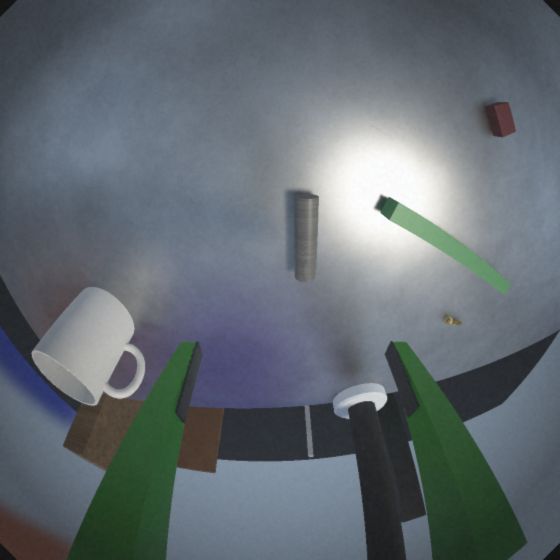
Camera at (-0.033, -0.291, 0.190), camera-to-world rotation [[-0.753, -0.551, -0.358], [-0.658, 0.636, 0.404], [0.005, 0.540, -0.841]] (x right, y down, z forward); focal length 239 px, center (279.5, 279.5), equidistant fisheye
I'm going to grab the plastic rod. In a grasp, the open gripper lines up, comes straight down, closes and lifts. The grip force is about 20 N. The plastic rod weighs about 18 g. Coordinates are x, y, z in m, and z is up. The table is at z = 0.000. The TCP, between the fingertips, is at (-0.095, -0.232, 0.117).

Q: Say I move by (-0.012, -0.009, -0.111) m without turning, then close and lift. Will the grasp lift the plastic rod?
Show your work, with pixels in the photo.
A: Open fingertips: (252, 248) and (356, 251)
Their height above the table: 0.007 m
Way in: clear.
The fingers overlap it by 0.012 m from their tips.
Width at the pads: 0.019 m
Once gripped, the pads press on it head-on.
Weight: about 18 g
Center of mass: (305, 239), 0.011 m horizontally from the middle of where it's gripped
The pads can hold that.
Answer: Yes.

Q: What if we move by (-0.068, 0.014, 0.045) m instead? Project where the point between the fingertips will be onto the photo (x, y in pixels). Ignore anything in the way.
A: (369, 465)

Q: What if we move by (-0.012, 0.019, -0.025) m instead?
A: (286, 343)

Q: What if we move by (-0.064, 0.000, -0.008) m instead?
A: (367, 380)

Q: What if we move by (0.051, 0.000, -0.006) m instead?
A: (205, 285)
